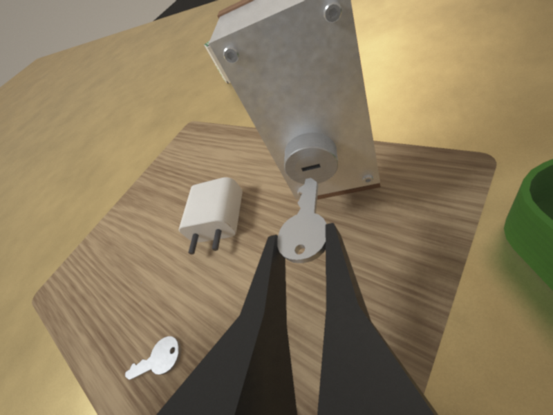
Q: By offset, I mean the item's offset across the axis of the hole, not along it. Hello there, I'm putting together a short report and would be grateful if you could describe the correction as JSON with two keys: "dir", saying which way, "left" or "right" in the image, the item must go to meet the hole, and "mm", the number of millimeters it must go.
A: {"dir": "right", "mm": 0.9}
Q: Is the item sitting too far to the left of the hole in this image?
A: Yes
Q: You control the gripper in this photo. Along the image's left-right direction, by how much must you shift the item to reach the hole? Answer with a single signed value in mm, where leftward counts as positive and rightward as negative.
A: -0.9 mm
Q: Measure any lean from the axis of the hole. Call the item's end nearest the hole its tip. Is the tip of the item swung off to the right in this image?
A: Yes.
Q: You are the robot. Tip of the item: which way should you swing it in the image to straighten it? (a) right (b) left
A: b
